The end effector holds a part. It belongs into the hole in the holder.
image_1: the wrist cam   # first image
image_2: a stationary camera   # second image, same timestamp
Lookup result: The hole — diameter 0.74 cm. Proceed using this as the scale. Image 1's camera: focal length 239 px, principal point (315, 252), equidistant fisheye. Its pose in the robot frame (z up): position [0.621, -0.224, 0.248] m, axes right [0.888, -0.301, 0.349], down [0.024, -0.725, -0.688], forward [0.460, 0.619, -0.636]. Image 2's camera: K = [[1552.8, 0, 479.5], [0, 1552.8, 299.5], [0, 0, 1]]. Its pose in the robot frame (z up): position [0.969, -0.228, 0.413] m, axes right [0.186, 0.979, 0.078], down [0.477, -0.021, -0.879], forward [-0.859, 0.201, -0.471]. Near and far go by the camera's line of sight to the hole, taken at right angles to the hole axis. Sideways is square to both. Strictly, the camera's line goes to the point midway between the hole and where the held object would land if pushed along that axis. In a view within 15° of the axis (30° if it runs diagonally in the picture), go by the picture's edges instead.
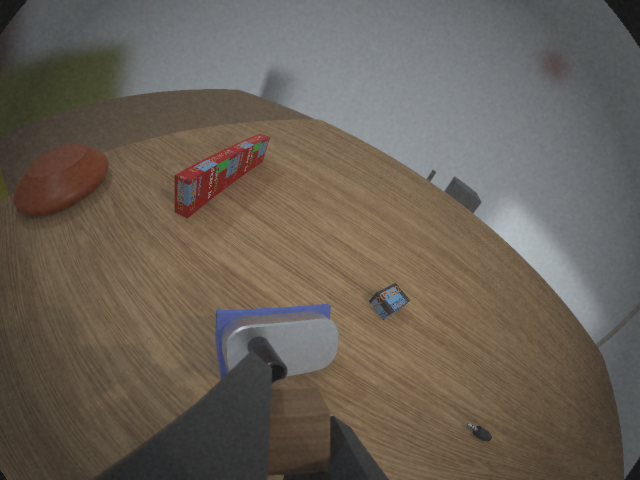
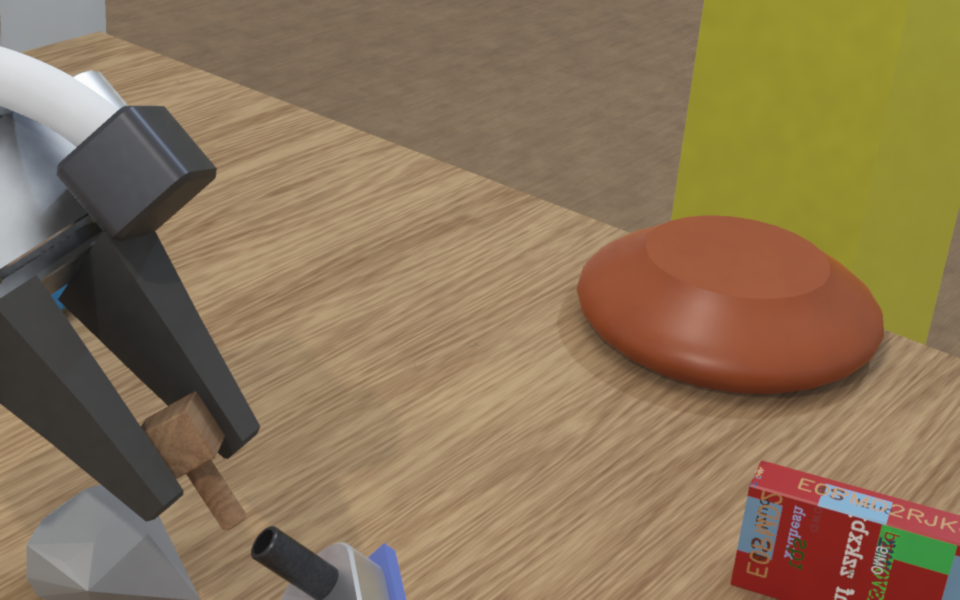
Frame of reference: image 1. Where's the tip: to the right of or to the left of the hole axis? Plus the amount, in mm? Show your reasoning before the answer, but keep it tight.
Tip at (281, 389), hole at (274, 373)
Gap along the axis ≈ 9.3 mm
Pushed straight in, it lands at (272, 374)
Its miss has a component of 2.1 px left
Scale that way ≈ 2.79 px/mm
Offset = 2.1 / 2.79 = 0.8 mm
Answer: 0.8 mm left
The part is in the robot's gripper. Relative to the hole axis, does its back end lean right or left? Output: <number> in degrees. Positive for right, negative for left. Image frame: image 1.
-9
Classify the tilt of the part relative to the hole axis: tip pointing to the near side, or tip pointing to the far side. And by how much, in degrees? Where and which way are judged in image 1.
22 degrees to the far side
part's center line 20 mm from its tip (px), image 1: (285, 417)
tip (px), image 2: (235, 522)
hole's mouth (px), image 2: (263, 541)
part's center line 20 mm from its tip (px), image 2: (193, 458)
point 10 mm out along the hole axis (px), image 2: (233, 522)
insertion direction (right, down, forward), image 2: [0.68, 0.57, 0.46]
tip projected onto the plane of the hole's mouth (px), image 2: (262, 540)
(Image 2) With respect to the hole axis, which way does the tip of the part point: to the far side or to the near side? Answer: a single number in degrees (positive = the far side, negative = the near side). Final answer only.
-9
